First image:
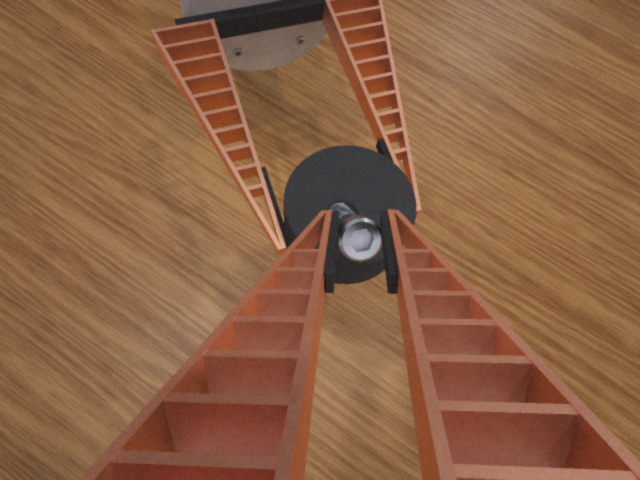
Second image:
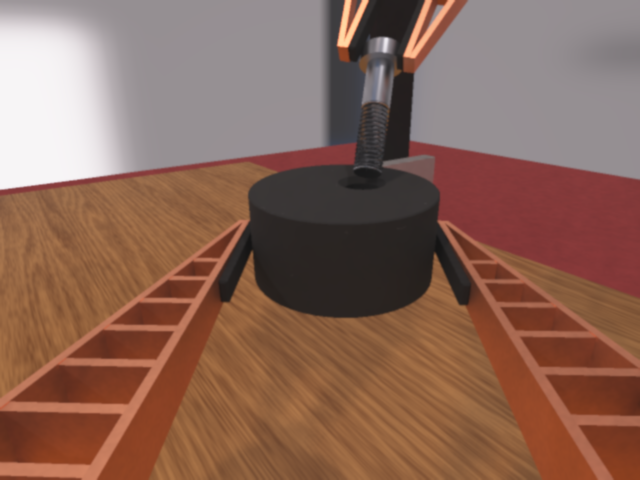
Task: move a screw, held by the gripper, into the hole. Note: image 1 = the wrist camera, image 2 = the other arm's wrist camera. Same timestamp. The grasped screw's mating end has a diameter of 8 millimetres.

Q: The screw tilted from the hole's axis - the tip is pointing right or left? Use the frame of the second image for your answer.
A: left
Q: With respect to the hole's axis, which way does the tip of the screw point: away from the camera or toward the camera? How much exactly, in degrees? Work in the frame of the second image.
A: toward, 37 degrees
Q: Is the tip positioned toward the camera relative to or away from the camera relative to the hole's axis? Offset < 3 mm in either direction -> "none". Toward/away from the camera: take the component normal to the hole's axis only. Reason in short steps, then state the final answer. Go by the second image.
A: The second image: tip at (367, 173), hole at (361, 182)
The first image: tip at (339, 213), hole at (342, 216)
Let g be the gap along the axis, d the offset away from the second image's camera, and s the offset to the right in the second image
s ≈ 1.3 mm
In the second image it looks 2.4 mm out along the axis: 0.96 g + 0.29 d = 2.4
In the first image it looks 0.8 mm out along the axis: 0.44 g - 0.78 d - 0.45 s = 0.8
Solving: g = 2.6 mm, d = -0.3 mm
Answer: none
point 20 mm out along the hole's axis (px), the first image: (349, 189)
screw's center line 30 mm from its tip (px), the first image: (355, 233)
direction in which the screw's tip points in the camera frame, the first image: [-0.12, -0.25, 0.96]
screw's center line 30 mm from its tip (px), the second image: (379, 73)
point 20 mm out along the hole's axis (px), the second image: (363, 106)
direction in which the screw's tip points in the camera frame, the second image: [-0.14, 0.97, -0.21]
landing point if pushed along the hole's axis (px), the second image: (366, 182)
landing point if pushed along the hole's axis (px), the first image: (338, 216)
